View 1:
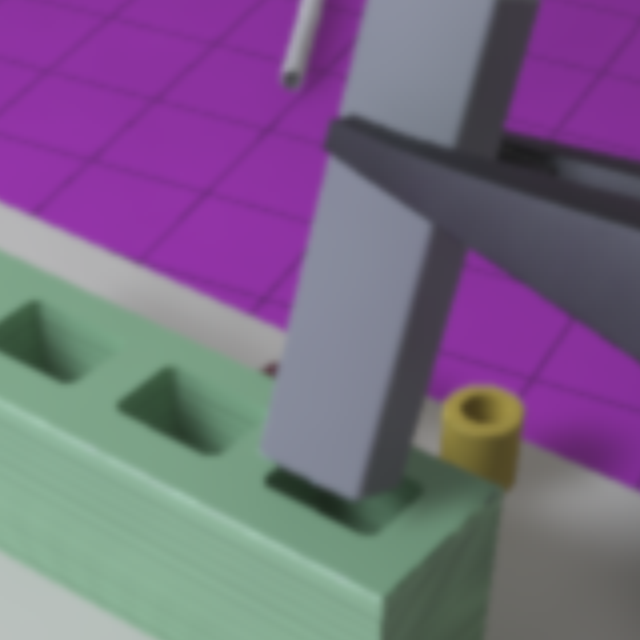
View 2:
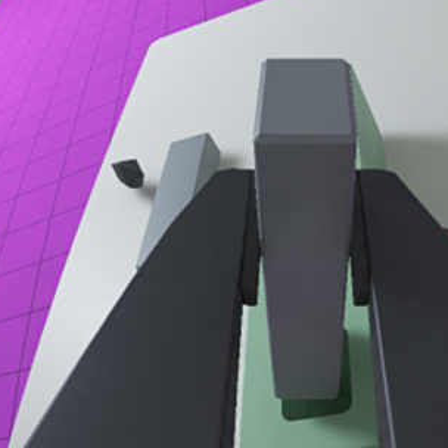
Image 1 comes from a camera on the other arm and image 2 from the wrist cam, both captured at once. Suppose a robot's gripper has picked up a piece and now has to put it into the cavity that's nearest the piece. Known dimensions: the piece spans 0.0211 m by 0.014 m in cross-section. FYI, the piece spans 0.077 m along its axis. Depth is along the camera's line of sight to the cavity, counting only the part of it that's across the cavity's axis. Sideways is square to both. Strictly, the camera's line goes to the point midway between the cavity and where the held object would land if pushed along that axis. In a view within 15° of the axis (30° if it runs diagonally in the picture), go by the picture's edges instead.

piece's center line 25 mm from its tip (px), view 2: [305, 301]
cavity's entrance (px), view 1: [343, 485]
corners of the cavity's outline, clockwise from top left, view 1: [256, 482], [316, 432], [429, 487], [371, 540]
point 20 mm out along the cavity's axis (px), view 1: [347, 385]
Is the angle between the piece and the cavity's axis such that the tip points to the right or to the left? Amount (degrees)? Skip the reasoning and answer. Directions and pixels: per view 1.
12.3° left
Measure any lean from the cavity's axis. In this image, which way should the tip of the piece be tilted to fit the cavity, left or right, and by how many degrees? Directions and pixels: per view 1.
Right, 12.3 degrees
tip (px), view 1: [328, 472]
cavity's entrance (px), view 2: [315, 373]
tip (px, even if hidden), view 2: [305, 361]
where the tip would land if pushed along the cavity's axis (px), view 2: [309, 366]
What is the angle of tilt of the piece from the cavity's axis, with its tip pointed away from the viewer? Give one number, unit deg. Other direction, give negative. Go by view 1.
-18.4
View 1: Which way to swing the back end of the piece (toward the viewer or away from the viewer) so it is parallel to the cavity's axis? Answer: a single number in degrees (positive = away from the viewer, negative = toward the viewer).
-18.4
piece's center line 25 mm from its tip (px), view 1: [367, 326]
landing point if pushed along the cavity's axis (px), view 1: [327, 484]
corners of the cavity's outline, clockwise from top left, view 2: [283, 338], [347, 324], [353, 411], [281, 422]
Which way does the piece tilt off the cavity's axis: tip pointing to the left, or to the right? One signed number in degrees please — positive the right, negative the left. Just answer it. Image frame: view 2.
-18.3
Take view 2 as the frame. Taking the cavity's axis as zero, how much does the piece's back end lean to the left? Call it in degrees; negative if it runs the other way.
-18.3
